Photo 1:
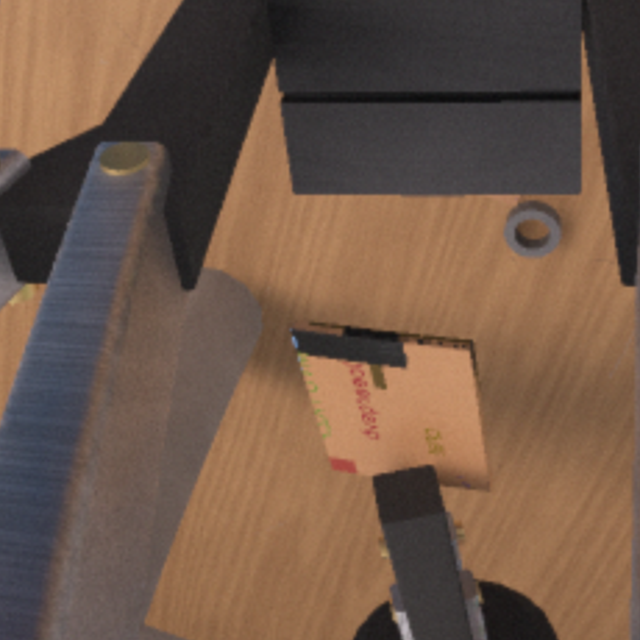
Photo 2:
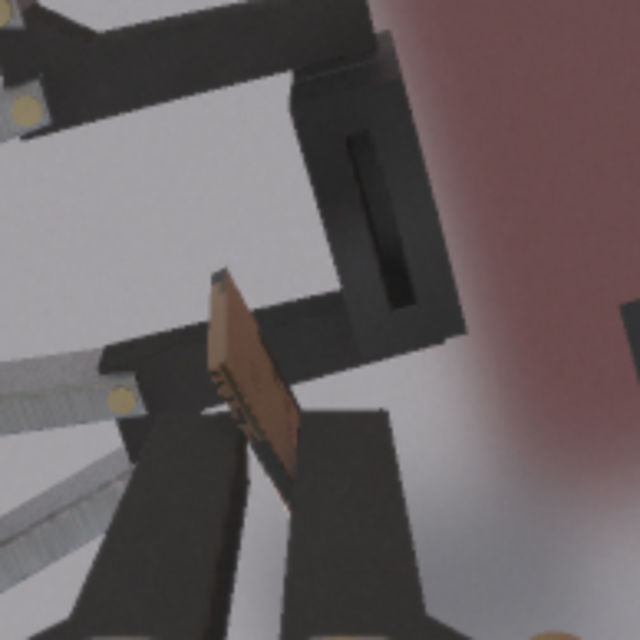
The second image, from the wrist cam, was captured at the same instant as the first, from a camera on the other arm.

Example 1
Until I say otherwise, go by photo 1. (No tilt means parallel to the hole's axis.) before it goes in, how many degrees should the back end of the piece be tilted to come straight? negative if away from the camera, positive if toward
+4°

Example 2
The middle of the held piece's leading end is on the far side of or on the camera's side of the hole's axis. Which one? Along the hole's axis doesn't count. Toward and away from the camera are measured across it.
Camera's side

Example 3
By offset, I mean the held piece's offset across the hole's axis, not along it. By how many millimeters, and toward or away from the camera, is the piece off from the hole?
16.6 mm toward the camera.

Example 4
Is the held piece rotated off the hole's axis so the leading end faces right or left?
Left

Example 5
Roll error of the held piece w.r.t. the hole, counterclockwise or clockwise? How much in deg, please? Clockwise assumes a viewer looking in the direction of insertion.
Counterclockwise, 10°

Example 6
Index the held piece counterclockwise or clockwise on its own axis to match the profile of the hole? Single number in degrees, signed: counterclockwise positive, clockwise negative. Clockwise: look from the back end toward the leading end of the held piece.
-10

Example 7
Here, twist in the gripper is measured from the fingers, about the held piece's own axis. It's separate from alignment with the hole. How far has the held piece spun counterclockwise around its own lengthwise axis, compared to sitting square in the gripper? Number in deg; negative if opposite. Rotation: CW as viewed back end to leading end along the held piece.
24
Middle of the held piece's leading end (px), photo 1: [380, 335]
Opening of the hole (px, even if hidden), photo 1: [439, 162]
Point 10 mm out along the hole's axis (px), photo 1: [443, 222]
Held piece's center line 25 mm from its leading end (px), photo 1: [405, 449]
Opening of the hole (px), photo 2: [381, 223]
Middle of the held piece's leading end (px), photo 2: [262, 351]
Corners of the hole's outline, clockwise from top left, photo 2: [344, 138], [369, 131], [416, 305], [392, 311]
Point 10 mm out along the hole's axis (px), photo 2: [384, 249]
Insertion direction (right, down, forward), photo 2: [-0.03, -0.47, 0.88]
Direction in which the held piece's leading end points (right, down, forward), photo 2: [-0.10, -0.41, 0.91]
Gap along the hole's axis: 14.9 mm
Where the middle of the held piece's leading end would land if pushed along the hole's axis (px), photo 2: [267, 306]
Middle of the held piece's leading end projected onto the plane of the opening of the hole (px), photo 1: [368, 244]

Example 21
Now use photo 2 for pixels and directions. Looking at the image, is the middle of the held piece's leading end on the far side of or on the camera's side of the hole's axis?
Far side

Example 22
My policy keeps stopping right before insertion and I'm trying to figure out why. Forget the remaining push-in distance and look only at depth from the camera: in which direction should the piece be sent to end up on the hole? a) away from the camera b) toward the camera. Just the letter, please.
b

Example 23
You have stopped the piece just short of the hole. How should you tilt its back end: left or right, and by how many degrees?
Left, 4°
